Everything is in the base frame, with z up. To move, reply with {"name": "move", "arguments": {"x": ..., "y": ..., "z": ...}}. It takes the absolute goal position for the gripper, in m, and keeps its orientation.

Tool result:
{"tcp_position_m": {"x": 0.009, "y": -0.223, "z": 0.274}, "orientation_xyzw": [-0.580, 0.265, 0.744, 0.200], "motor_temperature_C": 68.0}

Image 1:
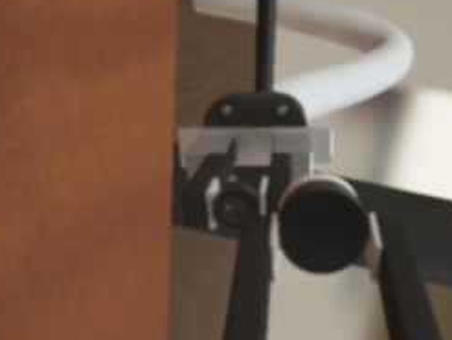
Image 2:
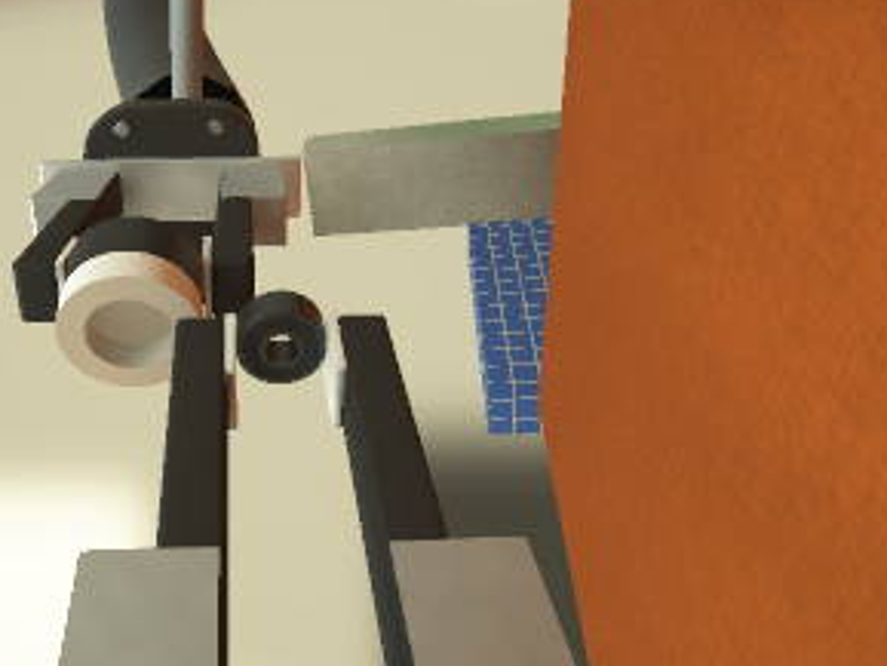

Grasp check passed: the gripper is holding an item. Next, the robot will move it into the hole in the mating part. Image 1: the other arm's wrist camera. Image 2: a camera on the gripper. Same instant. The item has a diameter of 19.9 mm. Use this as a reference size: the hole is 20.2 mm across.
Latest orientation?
[-0.580, 0.265, 0.744, 0.200]
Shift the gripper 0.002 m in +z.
{"name": "move", "arguments": {"x": 0.009, "y": -0.223, "z": 0.276}}
